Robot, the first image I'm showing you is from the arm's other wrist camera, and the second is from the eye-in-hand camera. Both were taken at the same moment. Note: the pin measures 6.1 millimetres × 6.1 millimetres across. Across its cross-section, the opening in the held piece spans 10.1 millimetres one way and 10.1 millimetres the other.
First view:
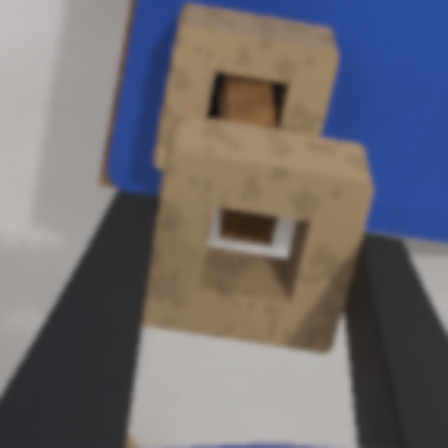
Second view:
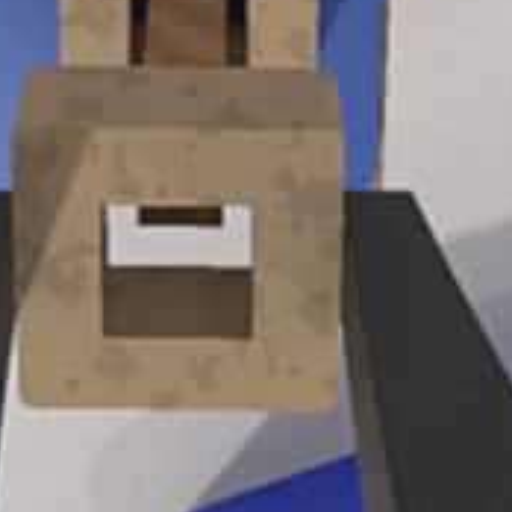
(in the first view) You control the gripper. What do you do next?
It's lined up and straight, so guide it straight on.
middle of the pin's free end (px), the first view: x=250, y=219
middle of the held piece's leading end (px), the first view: x=252, y=212
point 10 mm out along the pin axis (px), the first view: x=252, y=269
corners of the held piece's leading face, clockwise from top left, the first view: x=174, y=111, x=366, y=144, x=325, y=307, x=141, y=279
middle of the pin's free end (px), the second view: x=180, y=189
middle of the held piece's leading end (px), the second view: x=179, y=202
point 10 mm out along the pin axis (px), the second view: x=176, y=269
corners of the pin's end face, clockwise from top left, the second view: x=136, y=149, x=224, y=150, x=223, y=227, x=136, y=226
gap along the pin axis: 0.2 mm
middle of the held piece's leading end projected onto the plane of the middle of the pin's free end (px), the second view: x=180, y=201
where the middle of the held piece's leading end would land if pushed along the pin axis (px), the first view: x=252, y=211
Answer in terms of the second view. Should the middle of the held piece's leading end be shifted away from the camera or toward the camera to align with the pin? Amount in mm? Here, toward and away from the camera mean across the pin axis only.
toward, 1.0 mm
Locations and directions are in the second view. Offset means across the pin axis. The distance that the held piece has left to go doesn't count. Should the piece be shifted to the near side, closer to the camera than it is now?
Yes
